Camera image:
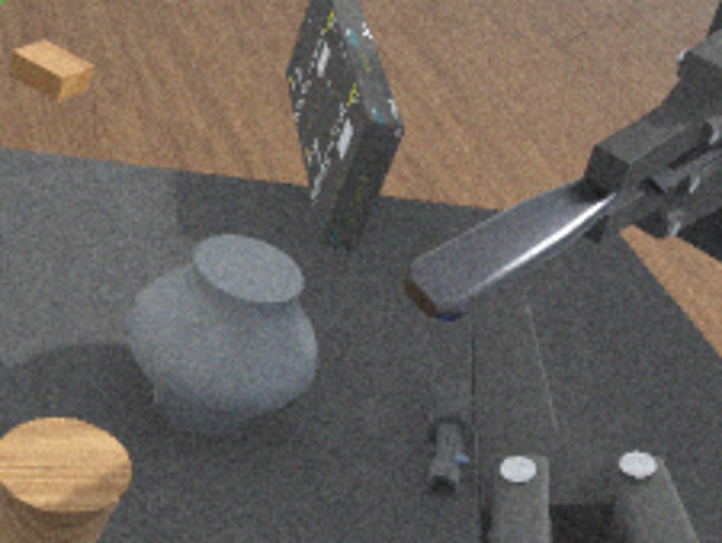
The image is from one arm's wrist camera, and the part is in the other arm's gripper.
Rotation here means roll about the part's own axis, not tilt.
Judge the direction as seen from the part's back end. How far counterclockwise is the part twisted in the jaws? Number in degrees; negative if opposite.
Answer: 15

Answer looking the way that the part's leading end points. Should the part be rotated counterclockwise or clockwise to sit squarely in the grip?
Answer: Clockwise

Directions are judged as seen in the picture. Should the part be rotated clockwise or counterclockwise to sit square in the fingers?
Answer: Counterclockwise

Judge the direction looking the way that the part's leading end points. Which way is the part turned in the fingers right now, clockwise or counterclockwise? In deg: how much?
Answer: 15 deg counterclockwise
